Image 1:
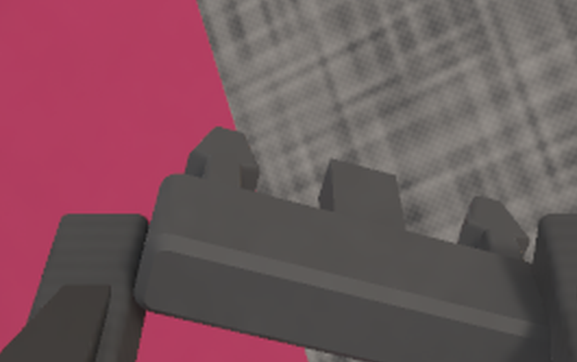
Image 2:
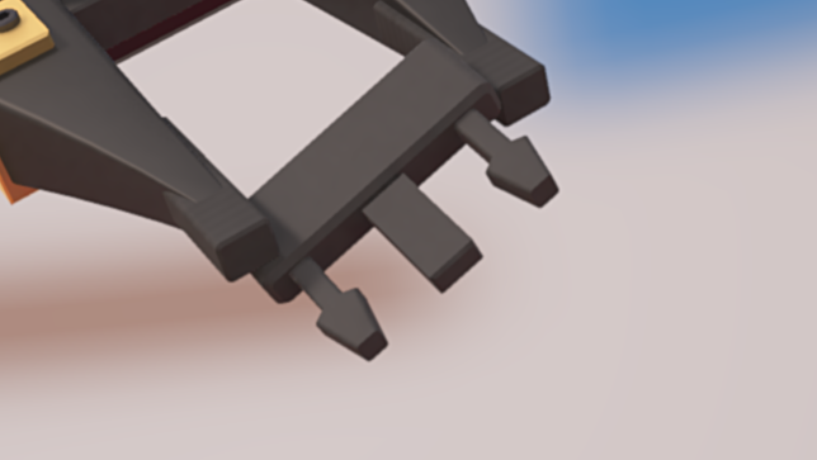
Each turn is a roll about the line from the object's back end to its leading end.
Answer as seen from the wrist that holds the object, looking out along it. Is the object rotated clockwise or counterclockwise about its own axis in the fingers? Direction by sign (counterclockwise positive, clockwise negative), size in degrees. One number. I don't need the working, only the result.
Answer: -16.9
